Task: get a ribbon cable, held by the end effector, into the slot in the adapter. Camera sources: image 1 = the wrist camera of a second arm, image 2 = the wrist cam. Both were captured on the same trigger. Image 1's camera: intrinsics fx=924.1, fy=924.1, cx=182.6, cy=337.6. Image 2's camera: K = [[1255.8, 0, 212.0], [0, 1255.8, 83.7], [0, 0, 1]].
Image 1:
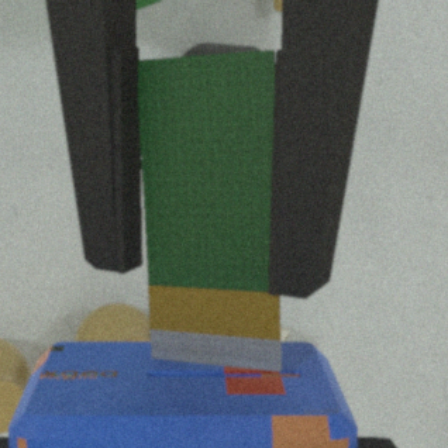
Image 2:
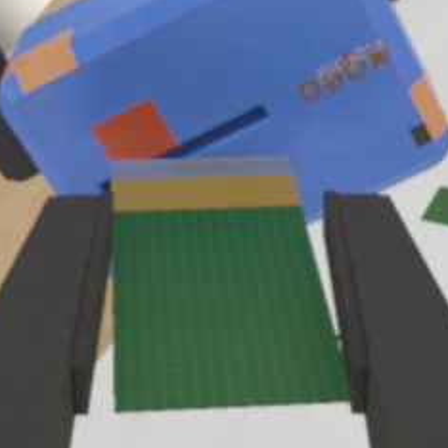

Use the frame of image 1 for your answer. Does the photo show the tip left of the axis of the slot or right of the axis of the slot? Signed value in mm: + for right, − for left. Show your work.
Tip at [214, 364], slot at [224, 373]
Gap along the axis ≈ 0.9 mm
Pushed straight in, it lands at [214, 370]
Its miss has a component of 10.6 px left
Scale that way ≈ 7.69 px/mm
Offset = 10.6 / 7.69 = 1.4 mm
Final answer: -1.4
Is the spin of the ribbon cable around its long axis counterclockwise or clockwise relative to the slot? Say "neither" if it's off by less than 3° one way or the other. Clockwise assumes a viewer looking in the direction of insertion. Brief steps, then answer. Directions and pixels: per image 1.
Across its tip, its midline runs from [153, 357] to [279, 370]
Matched to the slot, that would run from [144, 367] to [284, 361]
So it's rolled about 29° clockwise
Final answer: Clockwise
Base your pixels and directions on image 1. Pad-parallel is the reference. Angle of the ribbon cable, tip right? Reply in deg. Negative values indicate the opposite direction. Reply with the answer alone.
5
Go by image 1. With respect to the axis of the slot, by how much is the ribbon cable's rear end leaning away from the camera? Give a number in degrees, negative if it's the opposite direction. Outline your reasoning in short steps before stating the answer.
If it were straight, the ribbon cable would be seen about 70° from end-on
It's seen about 74° from end-on
Its rear end leans 74 - 70 = 4° away from the camera, so its tip points towards the camera
Final answer: 4
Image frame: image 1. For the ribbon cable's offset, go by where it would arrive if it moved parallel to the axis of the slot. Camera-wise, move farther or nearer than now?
Nearer
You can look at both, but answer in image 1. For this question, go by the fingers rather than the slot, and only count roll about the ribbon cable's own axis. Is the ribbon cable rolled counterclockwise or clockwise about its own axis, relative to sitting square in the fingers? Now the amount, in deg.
Clockwise, 1°
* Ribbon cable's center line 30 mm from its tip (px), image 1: [205, 128]
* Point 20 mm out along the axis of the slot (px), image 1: [227, 221]
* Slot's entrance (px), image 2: [182, 152]
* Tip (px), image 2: [199, 160]
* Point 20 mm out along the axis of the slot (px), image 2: [179, 251]
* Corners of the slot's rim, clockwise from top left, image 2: [98, 185], [262, 106], [269, 118], [106, 197]
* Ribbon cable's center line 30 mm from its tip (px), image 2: [224, 337]
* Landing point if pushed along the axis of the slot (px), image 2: [199, 156]
